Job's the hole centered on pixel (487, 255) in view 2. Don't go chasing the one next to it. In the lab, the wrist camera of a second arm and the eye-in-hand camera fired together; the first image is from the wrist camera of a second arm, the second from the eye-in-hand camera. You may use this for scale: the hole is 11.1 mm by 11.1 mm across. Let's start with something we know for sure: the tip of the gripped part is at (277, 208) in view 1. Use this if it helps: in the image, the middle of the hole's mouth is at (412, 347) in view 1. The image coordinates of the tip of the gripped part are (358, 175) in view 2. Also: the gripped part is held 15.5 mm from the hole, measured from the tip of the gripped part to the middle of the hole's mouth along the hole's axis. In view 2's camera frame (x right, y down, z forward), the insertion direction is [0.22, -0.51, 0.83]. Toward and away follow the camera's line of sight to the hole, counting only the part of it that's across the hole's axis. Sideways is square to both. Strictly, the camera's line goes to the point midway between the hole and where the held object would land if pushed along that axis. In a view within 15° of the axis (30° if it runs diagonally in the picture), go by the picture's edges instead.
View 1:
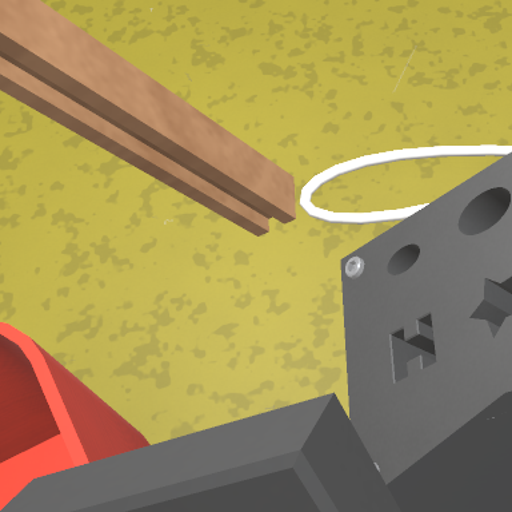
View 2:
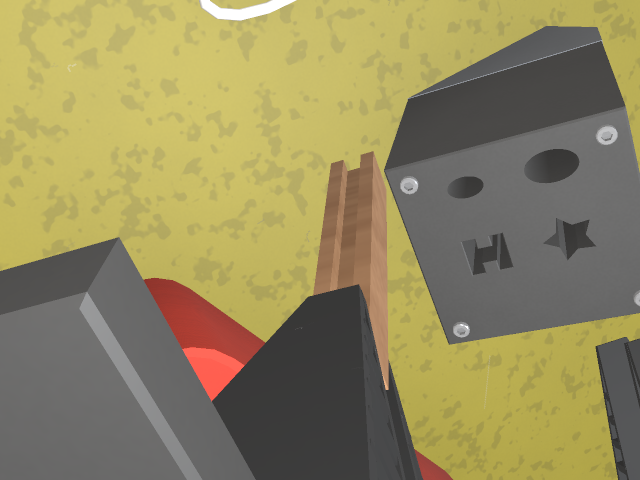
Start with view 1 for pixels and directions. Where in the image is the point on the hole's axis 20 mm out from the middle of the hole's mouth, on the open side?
(335, 313)
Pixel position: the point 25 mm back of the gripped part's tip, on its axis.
(182, 147)
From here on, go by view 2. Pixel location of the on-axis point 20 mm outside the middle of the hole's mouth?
(485, 296)
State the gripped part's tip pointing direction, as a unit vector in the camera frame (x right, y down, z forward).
[0.08, -0.52, 0.85]
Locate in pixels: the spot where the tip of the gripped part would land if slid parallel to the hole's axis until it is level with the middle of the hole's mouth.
(369, 150)
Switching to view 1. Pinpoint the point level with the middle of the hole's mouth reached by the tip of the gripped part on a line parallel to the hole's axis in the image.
(332, 237)
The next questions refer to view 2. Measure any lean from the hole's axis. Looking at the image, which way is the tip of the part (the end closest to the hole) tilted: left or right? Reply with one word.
left
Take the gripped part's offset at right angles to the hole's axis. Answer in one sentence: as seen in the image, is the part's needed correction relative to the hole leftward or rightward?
Its needed correction is rightward.
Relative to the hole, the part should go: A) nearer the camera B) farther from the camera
B
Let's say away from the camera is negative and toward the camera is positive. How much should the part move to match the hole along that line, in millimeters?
-24.7 mm
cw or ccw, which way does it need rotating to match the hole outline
ccw
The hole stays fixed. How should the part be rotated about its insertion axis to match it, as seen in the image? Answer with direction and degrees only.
counterclockwise 2 degrees
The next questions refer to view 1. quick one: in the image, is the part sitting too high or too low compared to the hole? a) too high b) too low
a
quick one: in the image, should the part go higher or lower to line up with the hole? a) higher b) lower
b
